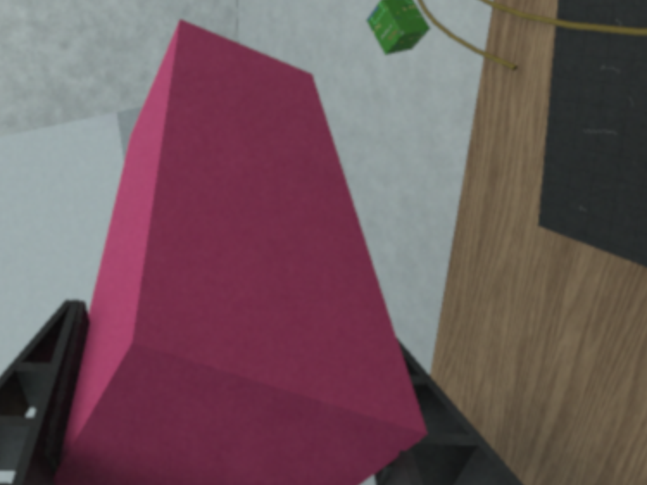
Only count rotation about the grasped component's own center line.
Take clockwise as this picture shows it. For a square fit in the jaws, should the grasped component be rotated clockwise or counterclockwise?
Counterclockwise
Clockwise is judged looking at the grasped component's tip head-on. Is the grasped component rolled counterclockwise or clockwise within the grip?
Counterclockwise
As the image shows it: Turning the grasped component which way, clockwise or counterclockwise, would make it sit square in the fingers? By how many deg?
Counterclockwise, 24.4°
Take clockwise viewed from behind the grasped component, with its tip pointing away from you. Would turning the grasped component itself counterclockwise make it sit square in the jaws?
Yes
